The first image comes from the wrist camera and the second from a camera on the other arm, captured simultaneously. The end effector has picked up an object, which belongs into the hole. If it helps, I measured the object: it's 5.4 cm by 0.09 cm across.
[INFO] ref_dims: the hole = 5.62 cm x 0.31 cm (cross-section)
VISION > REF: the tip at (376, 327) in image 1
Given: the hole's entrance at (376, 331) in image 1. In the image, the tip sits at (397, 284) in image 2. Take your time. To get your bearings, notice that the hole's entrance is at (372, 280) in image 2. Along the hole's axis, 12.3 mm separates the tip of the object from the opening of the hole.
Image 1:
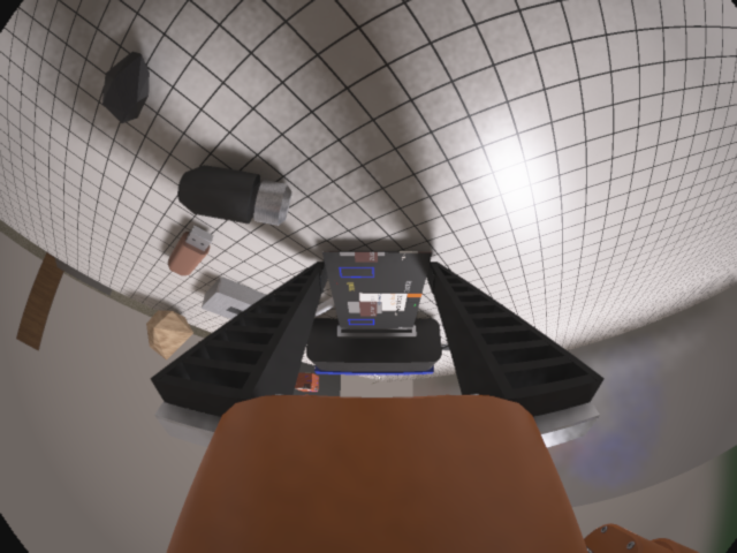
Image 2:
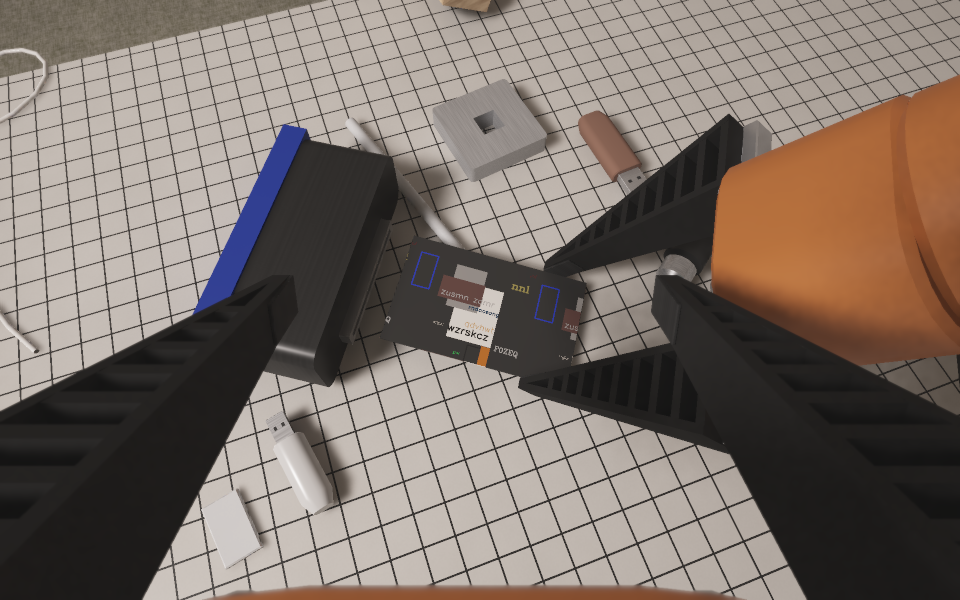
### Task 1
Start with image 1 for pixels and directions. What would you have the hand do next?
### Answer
Swing the object's back end 6° toward the viewer, pivoting on its tip. Shift the object 1.2 mm away from the viewer. Then slide it straight in.
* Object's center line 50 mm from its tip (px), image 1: (377, 291)
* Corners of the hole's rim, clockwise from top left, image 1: (341, 329), (412, 329), (412, 332), (340, 332)
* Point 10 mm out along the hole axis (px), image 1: (376, 327)
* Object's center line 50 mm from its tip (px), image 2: (501, 313)
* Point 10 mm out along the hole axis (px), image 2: (392, 285)
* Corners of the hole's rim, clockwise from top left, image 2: (389, 228), (390, 231), (353, 336), (352, 334)
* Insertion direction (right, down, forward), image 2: [-0.97, -0.22, 0.10]
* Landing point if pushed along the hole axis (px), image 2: (372, 279)
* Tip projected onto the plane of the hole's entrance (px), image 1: (376, 332)
